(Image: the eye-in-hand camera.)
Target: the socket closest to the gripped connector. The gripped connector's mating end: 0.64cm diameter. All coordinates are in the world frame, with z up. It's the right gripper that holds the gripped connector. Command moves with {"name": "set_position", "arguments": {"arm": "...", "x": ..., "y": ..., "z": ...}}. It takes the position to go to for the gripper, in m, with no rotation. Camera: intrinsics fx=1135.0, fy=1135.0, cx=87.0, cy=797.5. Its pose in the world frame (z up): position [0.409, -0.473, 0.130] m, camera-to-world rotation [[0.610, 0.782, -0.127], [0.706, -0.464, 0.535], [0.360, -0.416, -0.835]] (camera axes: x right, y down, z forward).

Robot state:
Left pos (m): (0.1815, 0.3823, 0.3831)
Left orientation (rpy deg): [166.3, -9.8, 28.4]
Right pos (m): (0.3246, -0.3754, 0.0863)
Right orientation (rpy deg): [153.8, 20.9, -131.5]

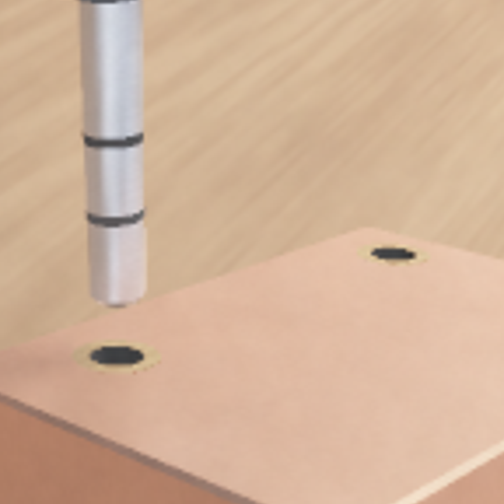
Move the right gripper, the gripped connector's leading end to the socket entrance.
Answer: {"name": "set_position", "arguments": {"arm": "right", "x": 0.3284, "y": -0.3763, "z": 0.0817}}
